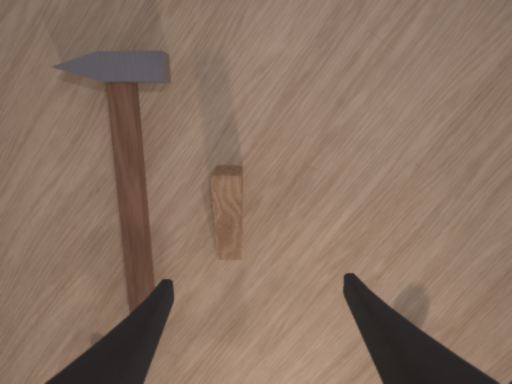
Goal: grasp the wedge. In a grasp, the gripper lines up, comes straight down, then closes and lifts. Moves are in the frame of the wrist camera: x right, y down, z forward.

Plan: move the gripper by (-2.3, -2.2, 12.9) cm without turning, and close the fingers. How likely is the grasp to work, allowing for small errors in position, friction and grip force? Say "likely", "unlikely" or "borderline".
unlikely
